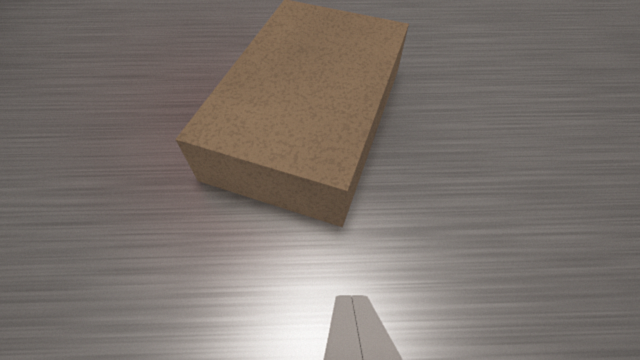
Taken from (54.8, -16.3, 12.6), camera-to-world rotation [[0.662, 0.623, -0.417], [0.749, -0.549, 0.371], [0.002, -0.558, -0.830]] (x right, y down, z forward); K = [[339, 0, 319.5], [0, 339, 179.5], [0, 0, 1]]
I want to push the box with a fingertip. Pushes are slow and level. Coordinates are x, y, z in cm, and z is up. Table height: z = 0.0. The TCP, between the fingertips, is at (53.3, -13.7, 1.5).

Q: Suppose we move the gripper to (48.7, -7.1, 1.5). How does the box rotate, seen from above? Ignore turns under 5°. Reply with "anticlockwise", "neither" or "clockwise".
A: neither

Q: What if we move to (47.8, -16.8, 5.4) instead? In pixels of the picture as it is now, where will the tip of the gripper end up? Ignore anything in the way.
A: (122, 179)

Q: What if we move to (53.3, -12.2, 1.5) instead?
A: (381, 271)

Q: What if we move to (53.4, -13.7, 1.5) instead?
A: (351, 301)

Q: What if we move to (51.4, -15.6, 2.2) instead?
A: (261, 288)

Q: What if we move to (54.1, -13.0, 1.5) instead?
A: (382, 304)

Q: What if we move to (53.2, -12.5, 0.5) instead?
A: (367, 283)
